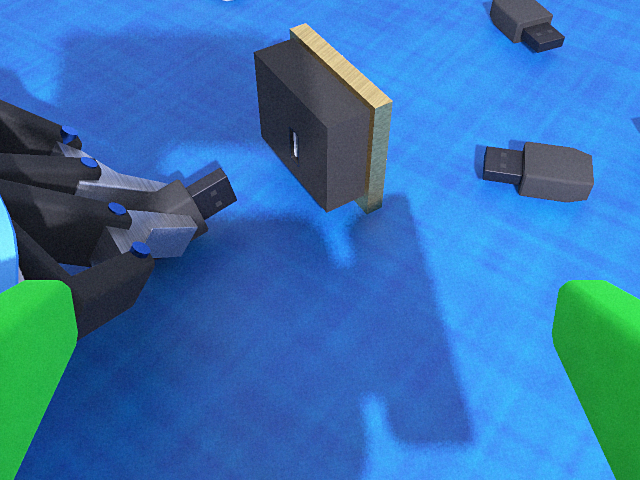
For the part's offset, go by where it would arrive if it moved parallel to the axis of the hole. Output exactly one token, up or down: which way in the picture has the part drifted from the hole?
down
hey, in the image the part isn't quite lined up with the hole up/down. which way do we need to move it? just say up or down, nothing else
up
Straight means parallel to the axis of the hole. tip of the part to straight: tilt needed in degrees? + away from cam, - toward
+8°
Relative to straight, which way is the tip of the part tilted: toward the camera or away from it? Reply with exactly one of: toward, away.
toward
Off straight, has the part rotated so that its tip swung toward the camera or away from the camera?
Toward the camera
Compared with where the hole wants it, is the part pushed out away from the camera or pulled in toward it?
Pushed out
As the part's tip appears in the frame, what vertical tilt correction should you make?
Tip tilted down
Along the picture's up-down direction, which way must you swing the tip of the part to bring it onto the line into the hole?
Downward
